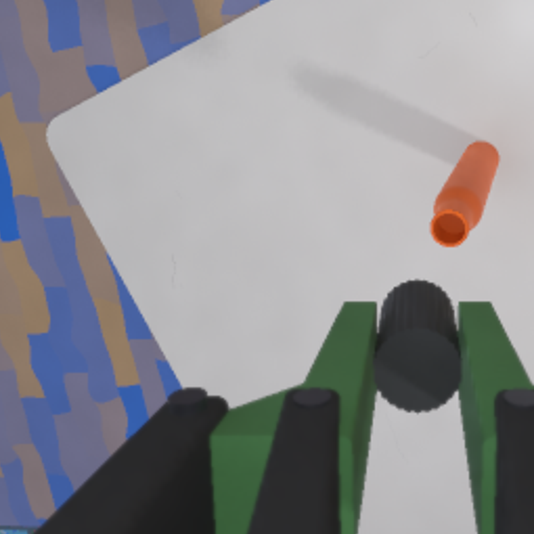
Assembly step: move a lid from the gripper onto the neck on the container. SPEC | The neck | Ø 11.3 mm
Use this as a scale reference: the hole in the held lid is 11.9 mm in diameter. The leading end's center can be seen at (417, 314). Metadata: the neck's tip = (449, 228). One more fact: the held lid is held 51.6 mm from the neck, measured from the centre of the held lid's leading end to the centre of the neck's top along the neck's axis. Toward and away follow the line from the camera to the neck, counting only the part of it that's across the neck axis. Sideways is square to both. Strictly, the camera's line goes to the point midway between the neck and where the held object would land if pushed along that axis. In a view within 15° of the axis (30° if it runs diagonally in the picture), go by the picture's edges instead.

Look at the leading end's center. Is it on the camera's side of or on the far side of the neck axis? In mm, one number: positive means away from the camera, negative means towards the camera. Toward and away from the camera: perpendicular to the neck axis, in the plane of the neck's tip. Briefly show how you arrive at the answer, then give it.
Leading end at (417, 314), neck at (449, 228)
Gap along the axis ≈ 51.6 mm
Pushed straight on, it lands at (449, 239)
Its miss has a component of 9.9 px away from the camera
Scale that way ≈ 3.3 px/mm
Offset = 9.9 / 3.3 = 3.0 mm
Final answer: 3.0
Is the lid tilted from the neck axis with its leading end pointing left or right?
left
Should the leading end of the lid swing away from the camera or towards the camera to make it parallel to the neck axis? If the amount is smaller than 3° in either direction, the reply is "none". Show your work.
Leading end at (417, 314)
20 mm back along its center line: (417, 352)
If it were straight, that would be at (398, 359)
The difference has a component of 13.7 px towards the camera
At about 4.79 px/mm, that's 13.7 / 4.79 = 2.9 mm
Its rear end leans asin(2.9 / 20) = 8° that way, so its leading end points away from the camera
Final answer: towards
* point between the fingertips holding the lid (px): (417, 344)
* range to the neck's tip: 19.2 cm
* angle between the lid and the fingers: 0°
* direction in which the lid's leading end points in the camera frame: [0.01, -0.18, 0.98]
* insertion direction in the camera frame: [0.19, -0.26, 0.95]
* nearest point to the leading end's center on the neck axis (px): (416, 300)
